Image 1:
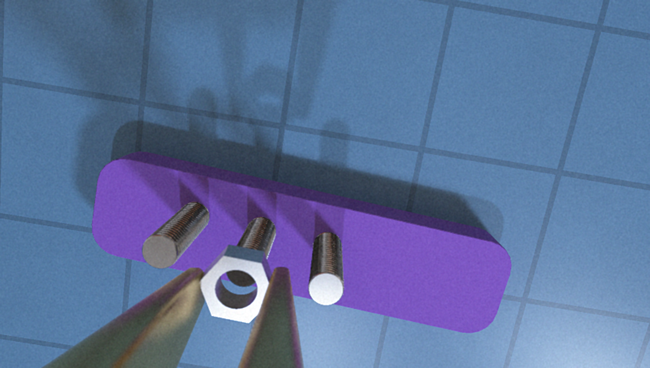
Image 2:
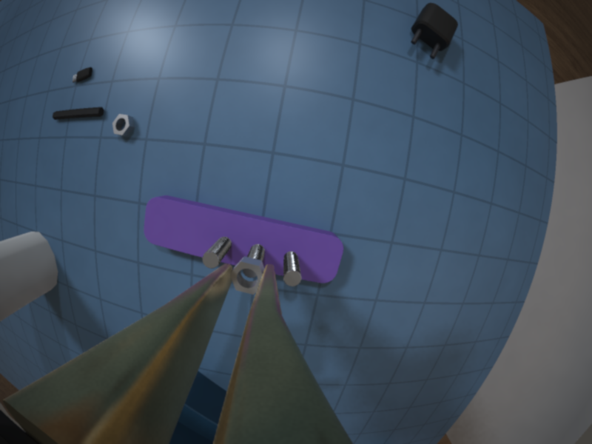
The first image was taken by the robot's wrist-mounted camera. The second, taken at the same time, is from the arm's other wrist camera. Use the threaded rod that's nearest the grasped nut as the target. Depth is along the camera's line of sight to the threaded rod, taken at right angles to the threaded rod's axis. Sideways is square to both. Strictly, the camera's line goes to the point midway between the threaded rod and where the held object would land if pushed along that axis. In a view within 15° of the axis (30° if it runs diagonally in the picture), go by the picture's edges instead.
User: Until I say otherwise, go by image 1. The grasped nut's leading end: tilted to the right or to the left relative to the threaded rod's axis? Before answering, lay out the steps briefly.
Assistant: Leading end at (240, 275)
10 mm back along its center line: (235, 292)
If it were straight, that would be at (233, 292)
The difference has a component of 2.2 px to the right
At about 4.15 px/mm, that's 2.2 / 4.15 = 0.5 mm
Its rear end leans asin(0.5 / 10) = 3° that way, so its leading end points to the left
=> Left
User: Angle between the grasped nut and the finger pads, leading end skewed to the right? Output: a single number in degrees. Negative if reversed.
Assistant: -2
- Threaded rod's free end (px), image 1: (243, 270)
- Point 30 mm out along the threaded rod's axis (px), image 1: (217, 326)
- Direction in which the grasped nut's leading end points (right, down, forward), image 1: [-0.04, -0.22, 0.98]
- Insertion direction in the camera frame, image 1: [0.02, -0.22, 0.98]
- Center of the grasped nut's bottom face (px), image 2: (250, 272)
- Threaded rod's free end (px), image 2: (251, 269)
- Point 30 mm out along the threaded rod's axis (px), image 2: (242, 295)
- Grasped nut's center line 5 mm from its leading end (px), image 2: (248, 275)
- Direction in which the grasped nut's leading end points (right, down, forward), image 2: [0.03, -0.18, 0.98]
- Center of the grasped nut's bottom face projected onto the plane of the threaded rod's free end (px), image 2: (251, 269)
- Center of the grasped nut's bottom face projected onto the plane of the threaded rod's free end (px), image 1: (243, 271)
